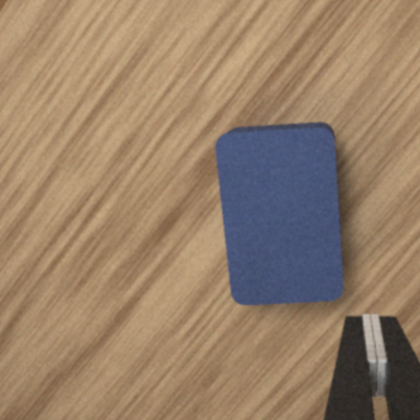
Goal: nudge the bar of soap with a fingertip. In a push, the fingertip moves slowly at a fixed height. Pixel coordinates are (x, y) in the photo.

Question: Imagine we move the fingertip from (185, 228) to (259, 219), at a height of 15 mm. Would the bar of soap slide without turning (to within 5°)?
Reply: Yes.
